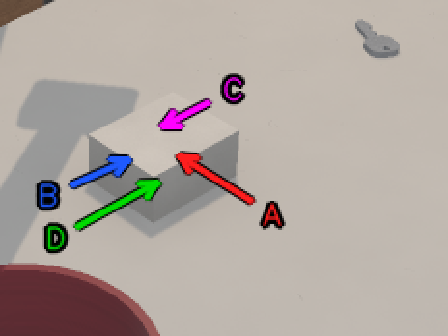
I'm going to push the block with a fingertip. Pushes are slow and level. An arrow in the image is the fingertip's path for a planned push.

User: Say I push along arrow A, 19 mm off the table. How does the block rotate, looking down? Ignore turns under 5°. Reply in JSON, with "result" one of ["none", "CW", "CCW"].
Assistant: {"result": "none"}
